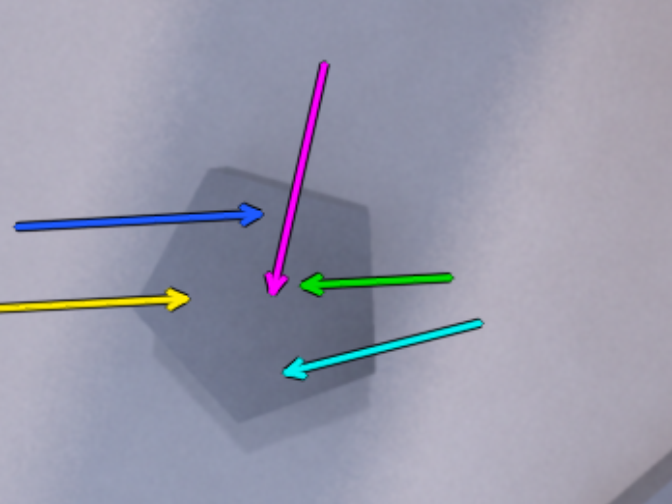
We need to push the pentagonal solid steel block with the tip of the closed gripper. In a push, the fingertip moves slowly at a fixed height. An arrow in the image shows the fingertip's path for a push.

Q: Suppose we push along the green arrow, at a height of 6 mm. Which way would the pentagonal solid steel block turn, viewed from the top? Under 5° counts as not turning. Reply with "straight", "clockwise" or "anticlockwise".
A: straight
